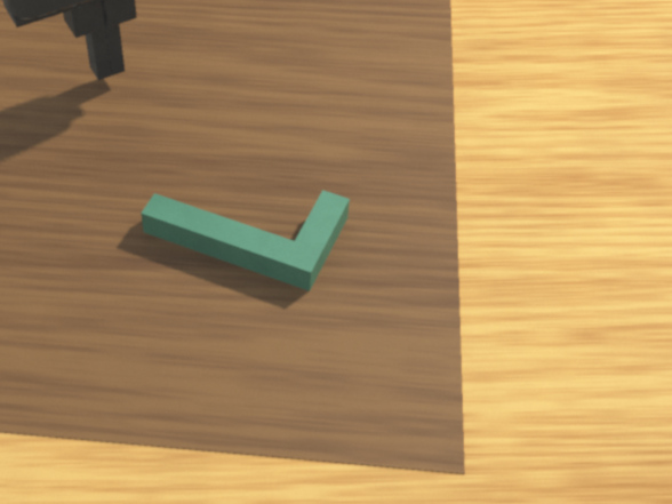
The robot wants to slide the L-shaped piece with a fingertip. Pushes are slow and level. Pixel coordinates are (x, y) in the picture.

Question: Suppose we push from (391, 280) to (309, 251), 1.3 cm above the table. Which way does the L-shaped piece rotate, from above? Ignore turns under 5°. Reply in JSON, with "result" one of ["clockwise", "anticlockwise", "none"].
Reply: {"result": "none"}
